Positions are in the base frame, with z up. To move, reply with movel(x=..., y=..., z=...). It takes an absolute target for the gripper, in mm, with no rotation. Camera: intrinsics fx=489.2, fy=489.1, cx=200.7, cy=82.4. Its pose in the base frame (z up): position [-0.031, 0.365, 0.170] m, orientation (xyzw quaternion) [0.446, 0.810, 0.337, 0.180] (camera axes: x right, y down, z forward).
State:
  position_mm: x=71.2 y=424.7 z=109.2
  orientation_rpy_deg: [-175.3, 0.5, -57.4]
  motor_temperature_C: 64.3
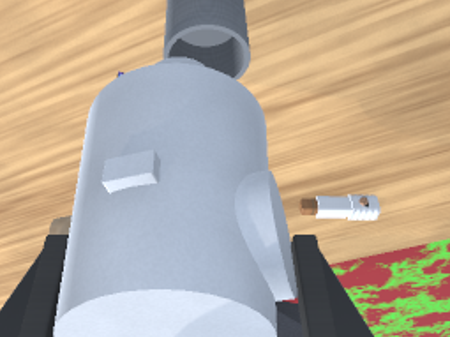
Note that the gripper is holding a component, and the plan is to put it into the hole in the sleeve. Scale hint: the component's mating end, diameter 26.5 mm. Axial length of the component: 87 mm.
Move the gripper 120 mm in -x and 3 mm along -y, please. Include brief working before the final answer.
Now at x=71.2 y=424.7 z=109.2
Move by x=-120.0 y=-3.0 z=0.0
x: 71.2 - 120.0 = -48.8
y: 424.7 - 3.0 = 421.7
z: 109.2 + 0.0 = 109.2
Answer: movel(x=-48.8, y=421.7, z=109.2)

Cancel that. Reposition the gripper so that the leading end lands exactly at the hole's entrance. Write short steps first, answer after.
Now at x=71.2 y=424.7 z=109.2
Move by x=-7.4 y=6.9 z=-10.8
x: 71.2 - 7.4 = 63.8
y: 424.7 + 6.9 = 431.6
z: 109.2 - 10.8 = 98.4
Answer: movel(x=63.8, y=431.6, z=98.4)
